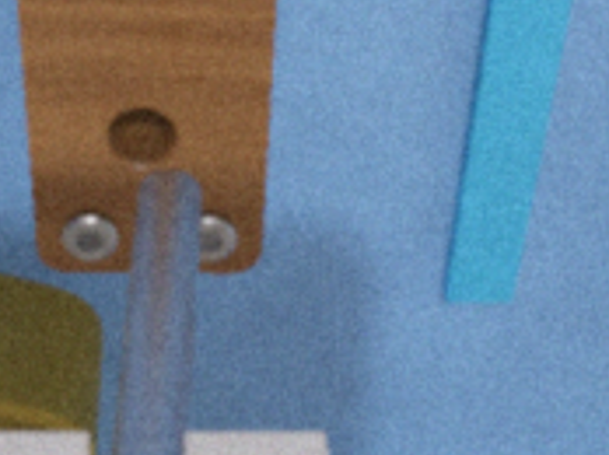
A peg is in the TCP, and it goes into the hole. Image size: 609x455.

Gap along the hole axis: 11.6 mm
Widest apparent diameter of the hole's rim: 67 px
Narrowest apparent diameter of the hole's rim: 55 px
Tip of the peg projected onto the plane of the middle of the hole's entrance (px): (171, 117)
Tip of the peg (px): (169, 195)
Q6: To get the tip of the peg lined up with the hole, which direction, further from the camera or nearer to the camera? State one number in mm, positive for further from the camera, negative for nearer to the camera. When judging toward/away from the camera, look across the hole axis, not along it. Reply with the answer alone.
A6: +2.5
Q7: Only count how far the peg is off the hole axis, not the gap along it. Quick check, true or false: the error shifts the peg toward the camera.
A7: True
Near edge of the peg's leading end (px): (170, 169)
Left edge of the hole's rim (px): (107, 138)
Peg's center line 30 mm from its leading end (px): (151, 444)
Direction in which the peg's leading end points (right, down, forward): [0.06, -0.73, 0.68]
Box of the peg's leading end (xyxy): [137, 169, 201, 220]
